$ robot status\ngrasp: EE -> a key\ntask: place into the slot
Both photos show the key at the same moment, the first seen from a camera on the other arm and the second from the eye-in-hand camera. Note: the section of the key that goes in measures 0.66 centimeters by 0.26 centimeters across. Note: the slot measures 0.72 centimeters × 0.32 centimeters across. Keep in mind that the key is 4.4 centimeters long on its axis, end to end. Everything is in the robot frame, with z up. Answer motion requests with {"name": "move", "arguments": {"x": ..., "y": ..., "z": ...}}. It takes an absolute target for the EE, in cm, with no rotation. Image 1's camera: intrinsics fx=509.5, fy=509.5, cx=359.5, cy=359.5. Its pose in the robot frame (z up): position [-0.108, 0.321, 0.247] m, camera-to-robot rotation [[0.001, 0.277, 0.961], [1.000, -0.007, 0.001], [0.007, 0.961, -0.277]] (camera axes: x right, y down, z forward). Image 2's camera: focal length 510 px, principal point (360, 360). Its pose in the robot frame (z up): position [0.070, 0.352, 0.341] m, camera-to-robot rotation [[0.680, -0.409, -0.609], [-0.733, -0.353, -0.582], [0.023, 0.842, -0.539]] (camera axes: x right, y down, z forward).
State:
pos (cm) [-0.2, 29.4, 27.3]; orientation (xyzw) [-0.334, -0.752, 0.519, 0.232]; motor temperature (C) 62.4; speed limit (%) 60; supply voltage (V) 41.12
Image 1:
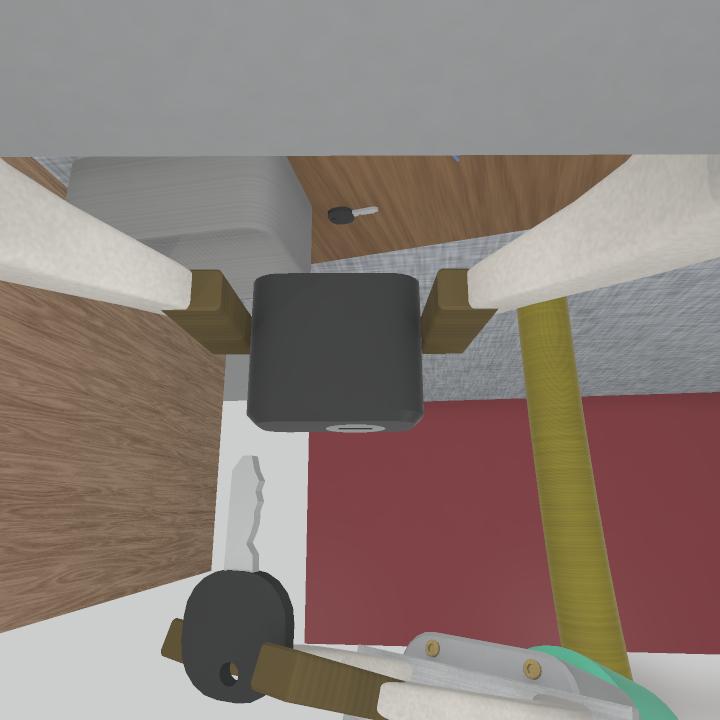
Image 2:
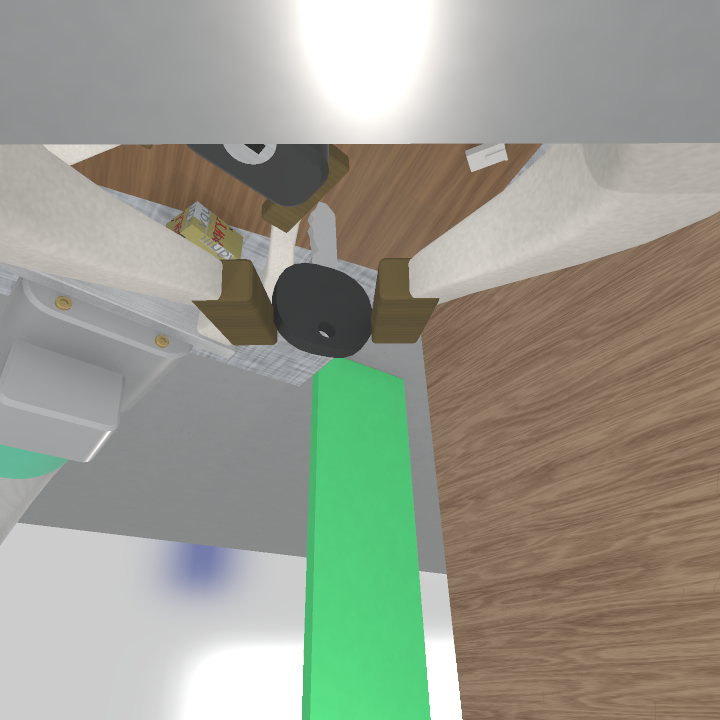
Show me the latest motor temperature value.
62.4 C

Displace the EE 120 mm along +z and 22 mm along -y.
{"name": "move", "arguments": {"x": -0.2, "y": 27.2, "z": 39.3}}
